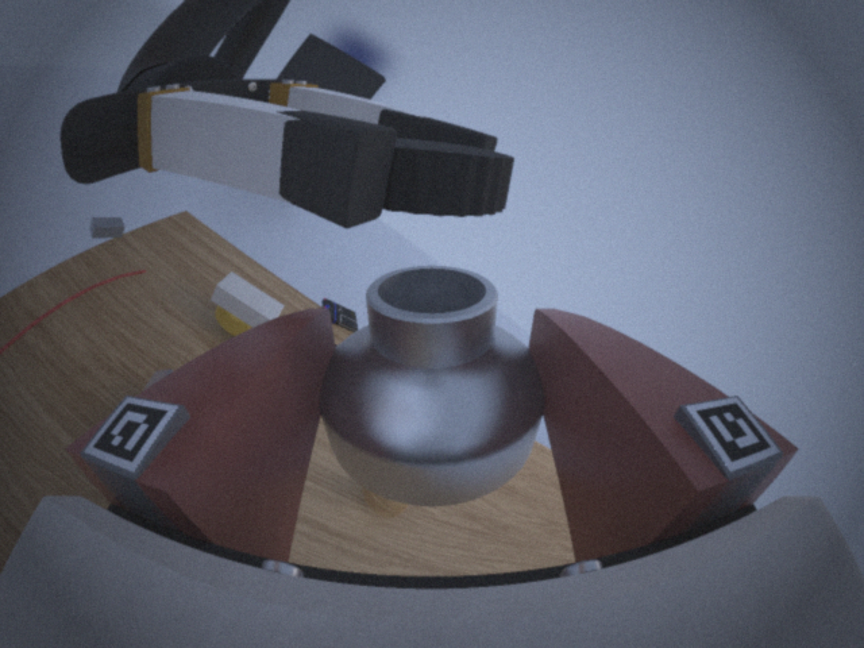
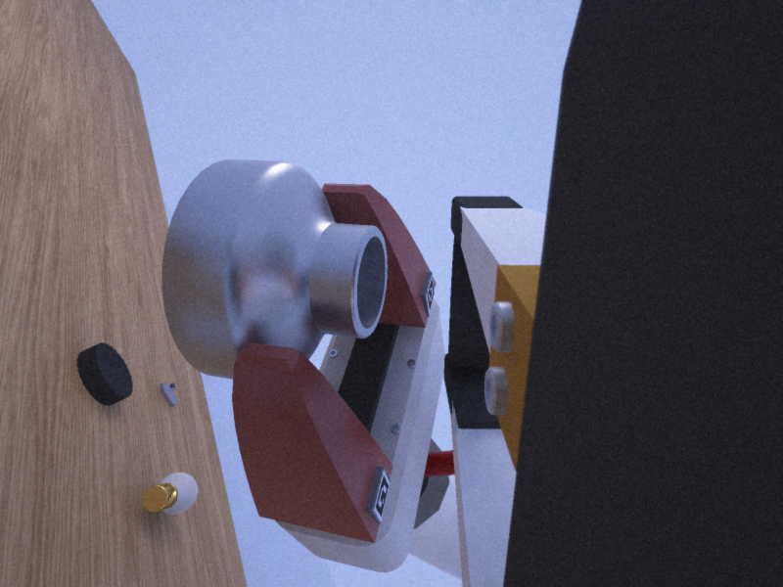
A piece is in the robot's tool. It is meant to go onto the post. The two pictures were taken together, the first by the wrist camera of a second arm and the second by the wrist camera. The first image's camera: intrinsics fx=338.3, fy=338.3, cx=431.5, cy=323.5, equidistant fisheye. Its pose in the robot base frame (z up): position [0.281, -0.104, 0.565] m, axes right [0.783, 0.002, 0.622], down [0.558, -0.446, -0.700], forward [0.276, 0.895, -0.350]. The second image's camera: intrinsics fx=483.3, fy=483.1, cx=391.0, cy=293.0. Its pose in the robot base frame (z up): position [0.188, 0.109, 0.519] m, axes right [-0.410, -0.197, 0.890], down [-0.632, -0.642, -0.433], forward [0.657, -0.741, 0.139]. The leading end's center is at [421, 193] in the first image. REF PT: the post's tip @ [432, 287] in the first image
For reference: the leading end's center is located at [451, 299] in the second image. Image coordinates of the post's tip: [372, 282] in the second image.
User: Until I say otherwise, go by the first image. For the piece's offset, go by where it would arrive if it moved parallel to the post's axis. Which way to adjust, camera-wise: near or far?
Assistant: Far.
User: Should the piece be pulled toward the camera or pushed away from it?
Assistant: pushed
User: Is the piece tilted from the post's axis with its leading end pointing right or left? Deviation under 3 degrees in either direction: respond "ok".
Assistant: left
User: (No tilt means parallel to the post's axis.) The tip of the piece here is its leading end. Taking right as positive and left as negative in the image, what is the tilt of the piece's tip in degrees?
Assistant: -6°
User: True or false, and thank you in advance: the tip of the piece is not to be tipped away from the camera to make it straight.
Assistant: True
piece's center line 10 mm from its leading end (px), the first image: [425, 156]
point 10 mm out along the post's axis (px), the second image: [400, 285]
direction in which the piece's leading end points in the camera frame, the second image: [-0.99, -0.05, 0.14]
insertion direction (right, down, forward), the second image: [-0.96, -0.10, 0.25]
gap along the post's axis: 28 mm
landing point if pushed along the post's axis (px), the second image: [371, 291]
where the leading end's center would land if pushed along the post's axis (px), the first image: [422, 289]
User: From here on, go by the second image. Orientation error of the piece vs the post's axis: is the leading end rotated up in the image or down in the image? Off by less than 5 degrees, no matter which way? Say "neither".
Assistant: neither
